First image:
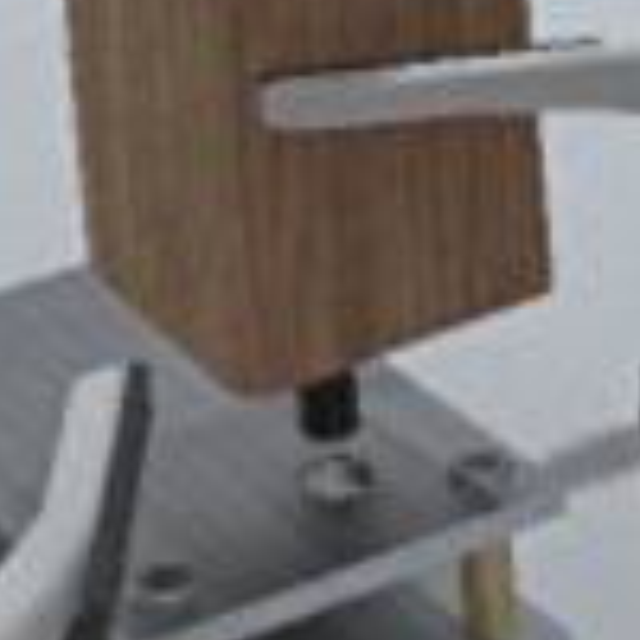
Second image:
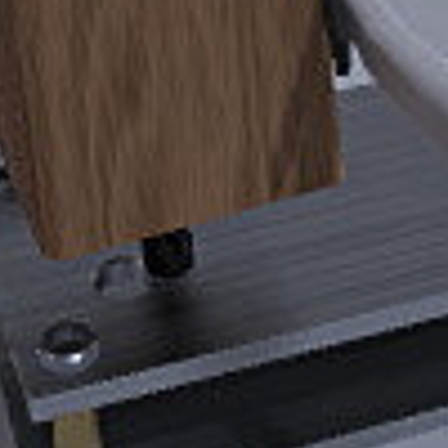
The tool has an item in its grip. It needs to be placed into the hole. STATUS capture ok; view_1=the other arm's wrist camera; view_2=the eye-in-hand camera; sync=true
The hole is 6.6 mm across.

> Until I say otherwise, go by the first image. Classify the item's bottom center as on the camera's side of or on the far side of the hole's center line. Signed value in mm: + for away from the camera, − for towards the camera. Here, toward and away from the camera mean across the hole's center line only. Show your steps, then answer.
The first image: bottom at (329, 427), hole at (337, 475)
The second image: bottom at (169, 264), hole at (123, 277)
Let g be the gap along the axis, d the offset away from the first image's camera, and s the offset to the right in the first image
s ≈ -0.3 mm
In the first image it looks 4.5 mm out along the axis: 0.87 g + 0.5 d = 4.5
In the second image it looks 5.3 mm across the axis (right is positive): 0.97 d - 0.24 s = 5.3
Solving: g = 2.1 mm, d = 5.4 mm
Answer: 5.4
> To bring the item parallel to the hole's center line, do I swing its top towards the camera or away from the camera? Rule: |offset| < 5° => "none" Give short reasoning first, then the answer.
If it were straight, the item would be seen about 61° from end-on
It's seen about 58° from end-on
Its top leans 61 - 58 = 3° towards the camera, so its bottom points away from the camera
Answer: none
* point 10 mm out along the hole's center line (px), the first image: (328, 379)
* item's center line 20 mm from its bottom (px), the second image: (150, 112)
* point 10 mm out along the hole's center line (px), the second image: (118, 204)
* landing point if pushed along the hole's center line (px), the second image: (170, 279)
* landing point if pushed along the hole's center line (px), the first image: (331, 447)
